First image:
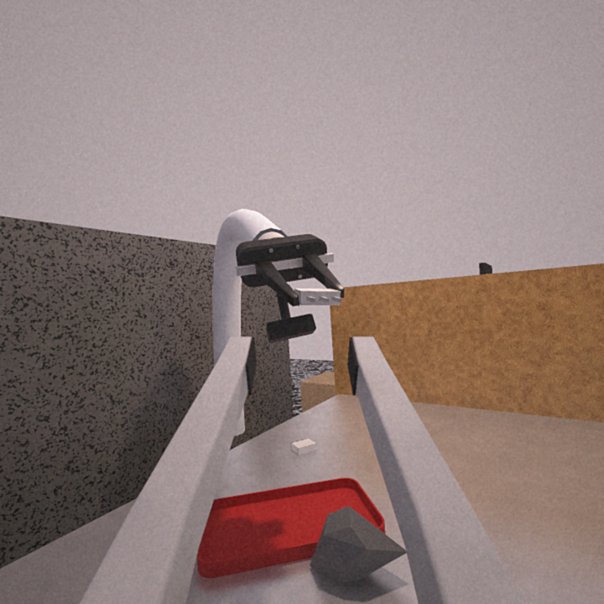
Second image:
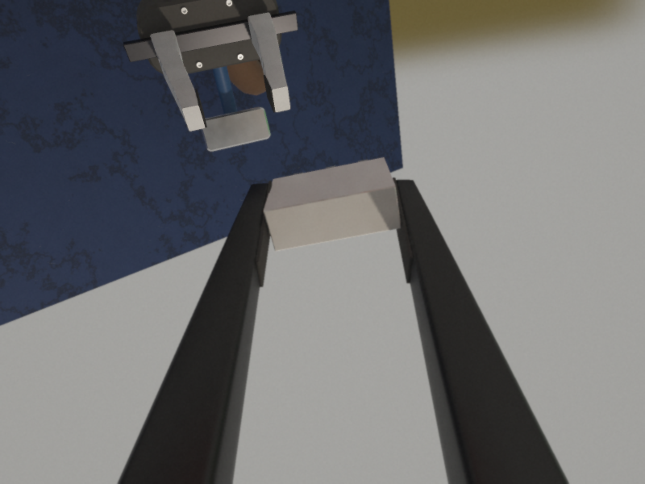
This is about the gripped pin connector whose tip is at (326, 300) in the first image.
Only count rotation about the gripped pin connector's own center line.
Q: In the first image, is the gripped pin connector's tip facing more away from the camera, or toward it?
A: toward

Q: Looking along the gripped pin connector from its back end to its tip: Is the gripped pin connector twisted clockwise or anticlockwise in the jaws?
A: anticlockwise

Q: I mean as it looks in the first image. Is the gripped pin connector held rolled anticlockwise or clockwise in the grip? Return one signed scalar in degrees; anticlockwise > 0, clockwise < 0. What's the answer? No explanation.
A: -10
